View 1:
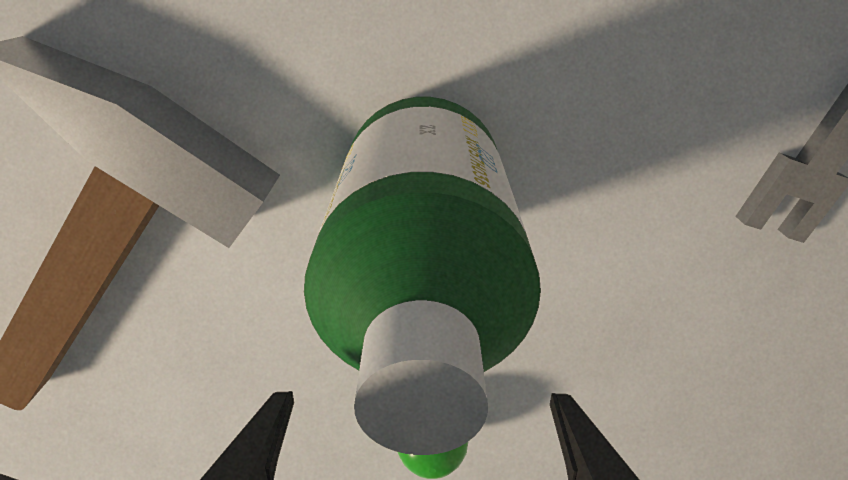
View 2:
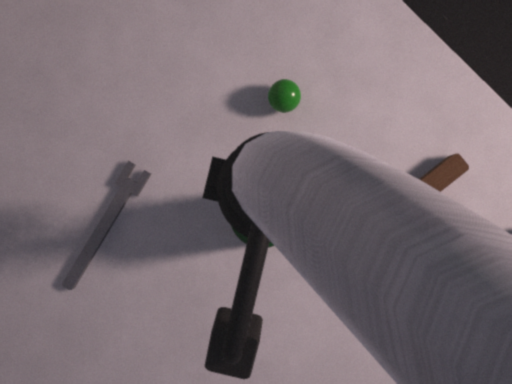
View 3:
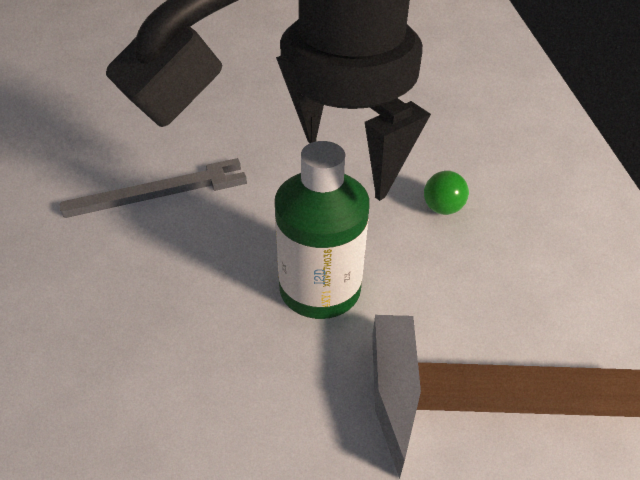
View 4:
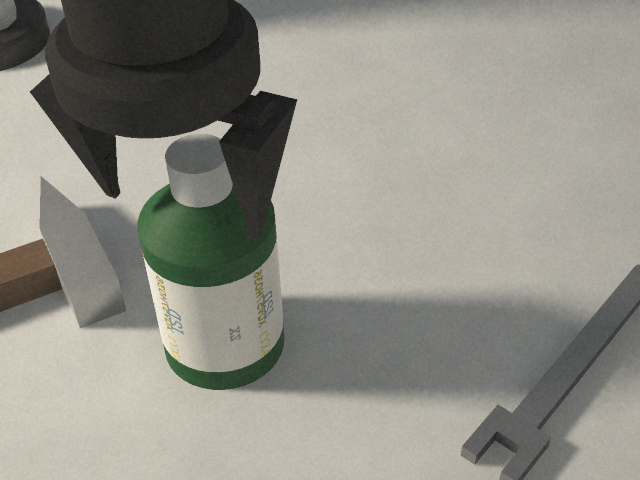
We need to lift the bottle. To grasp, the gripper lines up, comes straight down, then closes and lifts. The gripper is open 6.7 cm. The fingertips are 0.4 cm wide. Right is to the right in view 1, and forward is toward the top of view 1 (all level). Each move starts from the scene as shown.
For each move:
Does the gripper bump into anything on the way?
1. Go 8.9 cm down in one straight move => Yes.
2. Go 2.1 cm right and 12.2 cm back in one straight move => No.
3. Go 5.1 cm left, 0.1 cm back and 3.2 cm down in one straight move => Yes.
